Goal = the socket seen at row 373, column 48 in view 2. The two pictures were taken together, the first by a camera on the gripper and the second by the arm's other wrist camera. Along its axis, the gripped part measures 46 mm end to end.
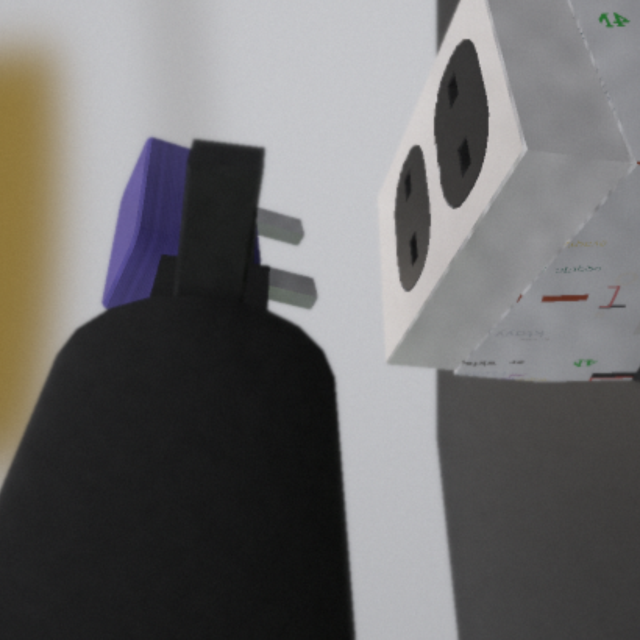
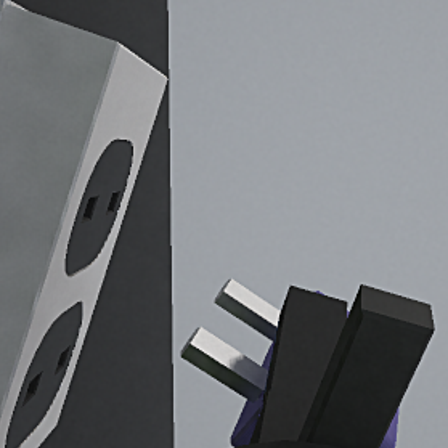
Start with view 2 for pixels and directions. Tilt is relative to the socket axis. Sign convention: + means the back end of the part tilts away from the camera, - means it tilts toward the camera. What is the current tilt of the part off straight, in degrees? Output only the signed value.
+5
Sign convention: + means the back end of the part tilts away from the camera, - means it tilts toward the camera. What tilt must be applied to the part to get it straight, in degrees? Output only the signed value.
-5
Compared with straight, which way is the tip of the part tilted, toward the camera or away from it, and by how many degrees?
Toward the camera, 5°
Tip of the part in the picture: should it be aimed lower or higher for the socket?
lower
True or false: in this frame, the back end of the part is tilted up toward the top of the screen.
False
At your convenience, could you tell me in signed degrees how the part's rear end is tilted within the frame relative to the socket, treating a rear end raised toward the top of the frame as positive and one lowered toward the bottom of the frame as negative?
-17°
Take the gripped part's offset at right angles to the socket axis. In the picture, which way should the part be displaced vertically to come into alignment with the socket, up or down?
Down
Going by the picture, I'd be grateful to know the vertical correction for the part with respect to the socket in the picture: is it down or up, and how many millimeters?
Down, 21.8 mm
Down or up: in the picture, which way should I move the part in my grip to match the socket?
down
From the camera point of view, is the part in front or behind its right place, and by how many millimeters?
In front, 33.8 mm
